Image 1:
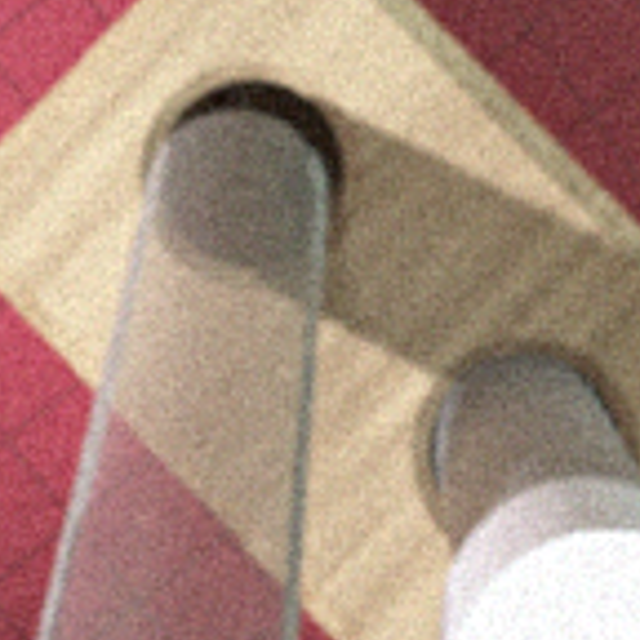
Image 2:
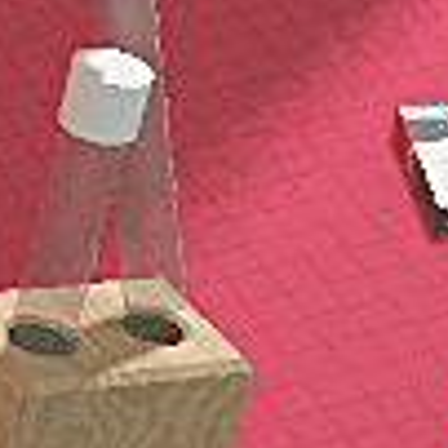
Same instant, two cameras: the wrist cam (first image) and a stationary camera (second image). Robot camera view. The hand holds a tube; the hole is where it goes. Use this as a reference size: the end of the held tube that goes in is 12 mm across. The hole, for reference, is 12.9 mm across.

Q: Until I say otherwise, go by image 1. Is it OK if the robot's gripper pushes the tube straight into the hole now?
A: Not yet. Swing the tube's back end 21.1° up in the image, pivoting on its tip. Move the tube 0.7 mm right and 0.7 mm up in the image. Then guide it straight in.
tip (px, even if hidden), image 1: (238, 188)
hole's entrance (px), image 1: (251, 174)
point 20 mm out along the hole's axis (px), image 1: (235, 200)
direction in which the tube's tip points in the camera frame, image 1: [0.04, -0.26, 0.97]
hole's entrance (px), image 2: (154, 324)
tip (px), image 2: (155, 307)
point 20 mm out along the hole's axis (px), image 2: (180, 233)
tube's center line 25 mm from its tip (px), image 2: (142, 184)
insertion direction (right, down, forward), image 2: [-0.20, 0.79, 0.58]
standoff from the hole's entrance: 3.3 mm
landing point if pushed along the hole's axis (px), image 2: (151, 321)
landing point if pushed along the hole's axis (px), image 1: (240, 184)
